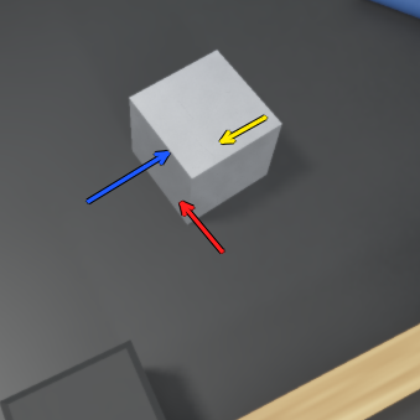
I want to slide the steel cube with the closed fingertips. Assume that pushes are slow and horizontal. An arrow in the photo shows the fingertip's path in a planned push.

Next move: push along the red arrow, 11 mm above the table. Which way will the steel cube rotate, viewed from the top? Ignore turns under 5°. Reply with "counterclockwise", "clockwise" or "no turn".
clockwise
